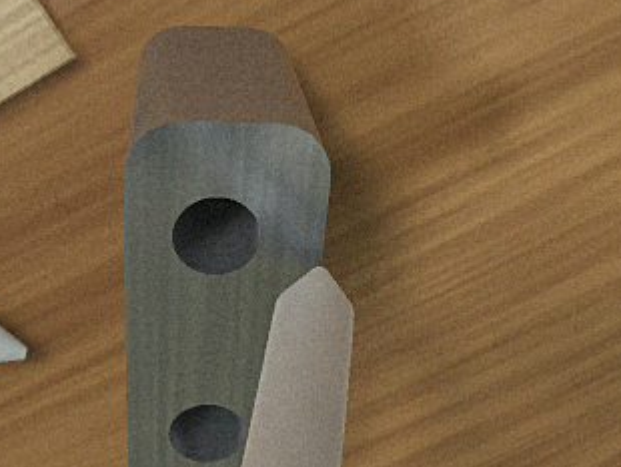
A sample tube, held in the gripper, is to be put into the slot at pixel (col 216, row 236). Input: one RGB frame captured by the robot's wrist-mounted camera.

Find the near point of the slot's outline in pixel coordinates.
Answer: [208, 197]

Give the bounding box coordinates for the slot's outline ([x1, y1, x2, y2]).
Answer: [172, 197, 260, 274]

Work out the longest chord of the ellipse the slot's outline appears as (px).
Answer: 88

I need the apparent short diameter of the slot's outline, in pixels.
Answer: 77

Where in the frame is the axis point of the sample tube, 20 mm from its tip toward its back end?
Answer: [306, 367]

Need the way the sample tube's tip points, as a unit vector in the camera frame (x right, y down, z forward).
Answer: [0.16, -0.51, 0.84]

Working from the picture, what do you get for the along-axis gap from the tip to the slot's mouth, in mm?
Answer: 3

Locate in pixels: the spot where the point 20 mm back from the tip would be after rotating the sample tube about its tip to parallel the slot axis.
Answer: [342, 360]

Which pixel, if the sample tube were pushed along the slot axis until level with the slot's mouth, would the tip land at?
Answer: [316, 264]

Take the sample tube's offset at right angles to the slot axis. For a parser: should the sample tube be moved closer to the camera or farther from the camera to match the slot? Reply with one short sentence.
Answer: It should be moved closer to the camera.

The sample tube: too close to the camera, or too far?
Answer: Too far

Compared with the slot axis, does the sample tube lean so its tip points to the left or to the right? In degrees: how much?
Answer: 13° right
